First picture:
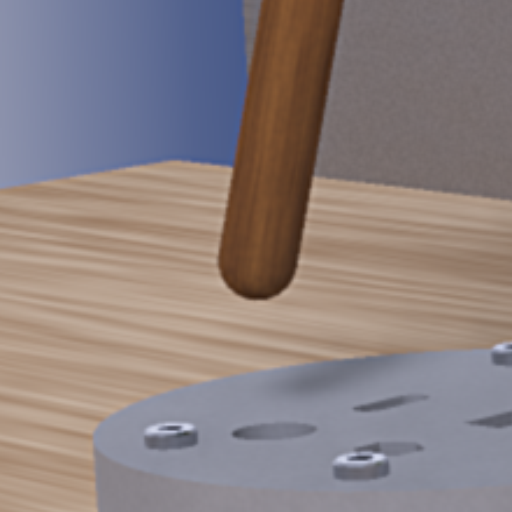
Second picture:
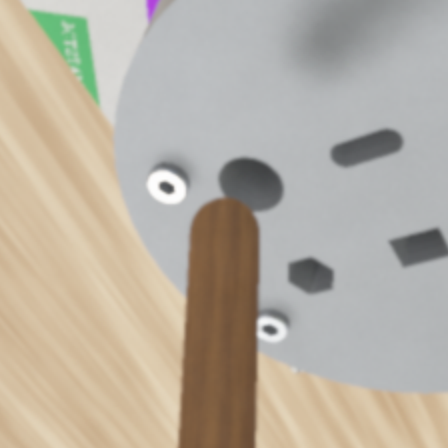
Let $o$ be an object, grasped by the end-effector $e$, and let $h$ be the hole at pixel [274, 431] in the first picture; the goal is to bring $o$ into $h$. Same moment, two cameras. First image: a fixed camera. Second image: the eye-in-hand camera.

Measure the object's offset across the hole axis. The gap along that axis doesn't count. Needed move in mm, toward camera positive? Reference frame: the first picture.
7.3 mm
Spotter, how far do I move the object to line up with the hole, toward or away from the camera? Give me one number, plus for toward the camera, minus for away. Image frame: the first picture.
+7.3 mm
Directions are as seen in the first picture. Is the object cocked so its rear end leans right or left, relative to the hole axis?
Right
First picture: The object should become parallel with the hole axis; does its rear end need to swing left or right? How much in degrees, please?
Left, 13 degrees
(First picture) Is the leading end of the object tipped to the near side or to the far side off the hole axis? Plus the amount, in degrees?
Far side, 4 degrees
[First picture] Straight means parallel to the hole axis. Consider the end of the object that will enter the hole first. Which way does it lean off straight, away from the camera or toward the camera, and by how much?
Away from the camera, 4°
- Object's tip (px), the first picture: (251, 298)
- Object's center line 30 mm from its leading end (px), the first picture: (299, 18)
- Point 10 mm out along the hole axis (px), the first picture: (268, 336)
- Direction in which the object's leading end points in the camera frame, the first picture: [-0.17, 0.95, 0.25]
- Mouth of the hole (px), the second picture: (251, 185)
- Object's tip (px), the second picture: (226, 207)
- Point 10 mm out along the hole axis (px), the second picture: (233, 237)
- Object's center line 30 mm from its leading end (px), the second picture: (217, 424)
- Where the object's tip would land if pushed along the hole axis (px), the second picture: (250, 138)
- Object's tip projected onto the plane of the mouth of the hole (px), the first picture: (258, 418)
